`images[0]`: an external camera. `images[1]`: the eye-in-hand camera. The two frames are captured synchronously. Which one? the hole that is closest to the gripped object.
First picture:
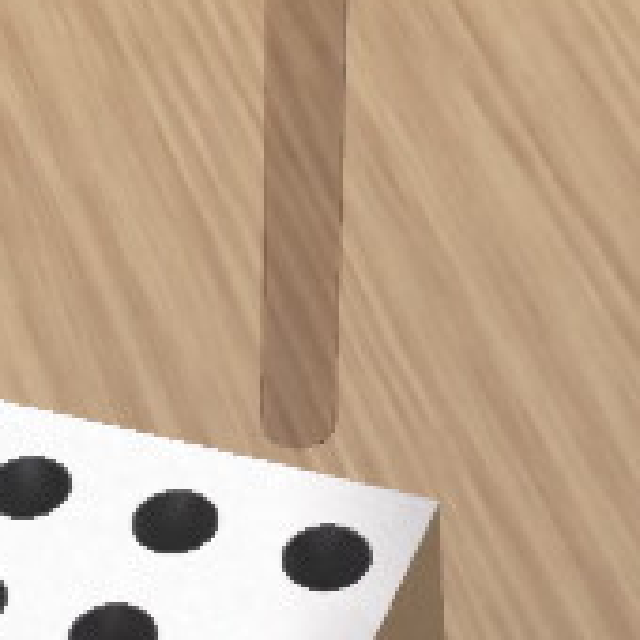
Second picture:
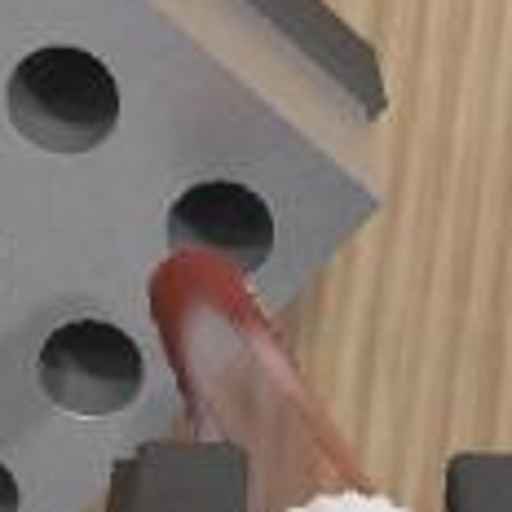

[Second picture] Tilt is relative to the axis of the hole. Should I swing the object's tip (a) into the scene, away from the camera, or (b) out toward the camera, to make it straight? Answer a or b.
b
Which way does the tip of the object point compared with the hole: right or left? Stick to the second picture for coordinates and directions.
Left
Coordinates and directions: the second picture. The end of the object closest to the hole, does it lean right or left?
It leans left.
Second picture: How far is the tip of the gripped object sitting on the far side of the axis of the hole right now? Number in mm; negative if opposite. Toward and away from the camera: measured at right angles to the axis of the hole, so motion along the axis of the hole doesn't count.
-2.1
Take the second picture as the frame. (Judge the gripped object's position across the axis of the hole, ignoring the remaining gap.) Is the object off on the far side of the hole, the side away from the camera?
No
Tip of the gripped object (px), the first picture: (297, 430)
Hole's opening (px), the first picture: (326, 557)
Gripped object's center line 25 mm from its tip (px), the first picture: (300, 298)
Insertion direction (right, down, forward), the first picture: [0.09, 0.69, 0.72]
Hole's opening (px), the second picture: (219, 233)
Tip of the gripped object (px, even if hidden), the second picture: (195, 295)
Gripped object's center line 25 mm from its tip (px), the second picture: (220, 345)
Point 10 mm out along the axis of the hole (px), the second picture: (218, 258)
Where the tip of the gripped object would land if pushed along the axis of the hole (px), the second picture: (202, 217)
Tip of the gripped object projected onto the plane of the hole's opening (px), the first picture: (308, 552)
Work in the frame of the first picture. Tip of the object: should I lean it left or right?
Right.
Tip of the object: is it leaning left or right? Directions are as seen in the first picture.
Left.
